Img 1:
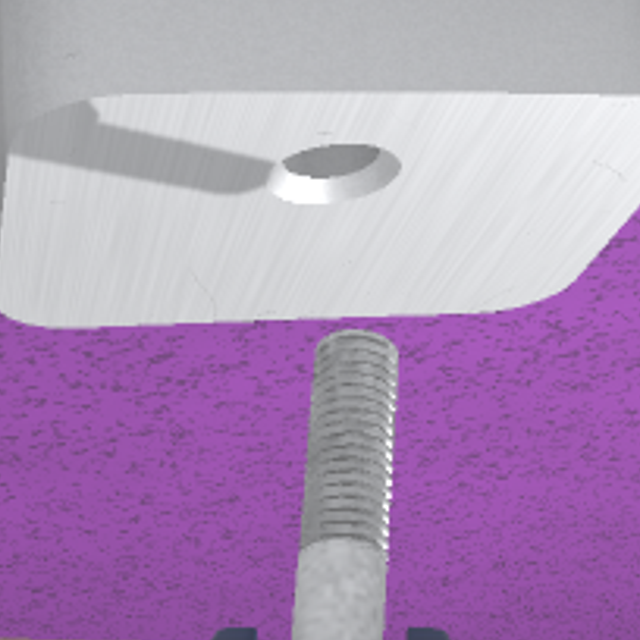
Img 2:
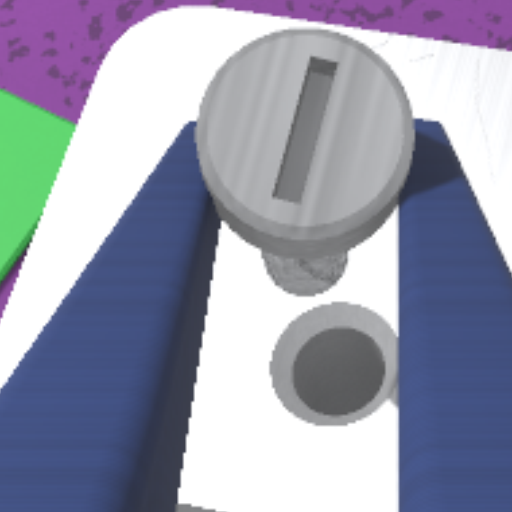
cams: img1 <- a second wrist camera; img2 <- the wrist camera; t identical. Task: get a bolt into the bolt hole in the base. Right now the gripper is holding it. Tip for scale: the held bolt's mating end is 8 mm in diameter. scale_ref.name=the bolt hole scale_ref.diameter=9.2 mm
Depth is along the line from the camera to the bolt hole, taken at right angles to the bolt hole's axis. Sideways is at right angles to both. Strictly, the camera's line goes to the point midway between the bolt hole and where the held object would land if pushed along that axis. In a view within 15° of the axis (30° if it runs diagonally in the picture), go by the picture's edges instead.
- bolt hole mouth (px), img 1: (333, 174)
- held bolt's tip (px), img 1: (357, 351)
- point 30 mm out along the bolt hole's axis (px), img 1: (373, 476)
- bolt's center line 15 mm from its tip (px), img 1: (347, 489)
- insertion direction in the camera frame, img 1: [-0.13, -0.96, 0.25]
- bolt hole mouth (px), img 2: (335, 363)
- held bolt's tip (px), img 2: (305, 255)
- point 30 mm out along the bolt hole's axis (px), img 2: (279, 220)
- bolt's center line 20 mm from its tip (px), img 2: (305, 208)
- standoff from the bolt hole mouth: 0.017 m
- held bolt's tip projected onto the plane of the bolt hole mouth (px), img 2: (334, 332)
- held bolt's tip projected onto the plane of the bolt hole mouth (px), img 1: (335, 188)

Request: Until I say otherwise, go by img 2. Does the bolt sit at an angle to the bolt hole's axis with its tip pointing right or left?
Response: left

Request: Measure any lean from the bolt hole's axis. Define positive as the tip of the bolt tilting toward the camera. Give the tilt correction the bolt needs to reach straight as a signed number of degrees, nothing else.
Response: 18

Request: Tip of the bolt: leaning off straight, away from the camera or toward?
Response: Away

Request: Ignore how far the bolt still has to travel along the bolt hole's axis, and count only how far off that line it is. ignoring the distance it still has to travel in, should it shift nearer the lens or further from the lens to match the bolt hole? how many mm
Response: nearer the lens, 3 mm

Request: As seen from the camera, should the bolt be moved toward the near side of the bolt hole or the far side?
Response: near

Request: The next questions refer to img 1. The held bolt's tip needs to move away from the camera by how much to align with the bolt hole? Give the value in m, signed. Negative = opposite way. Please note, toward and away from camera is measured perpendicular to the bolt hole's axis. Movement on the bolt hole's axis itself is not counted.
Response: -0.003

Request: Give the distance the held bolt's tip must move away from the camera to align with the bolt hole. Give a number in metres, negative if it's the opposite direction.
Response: -0.003
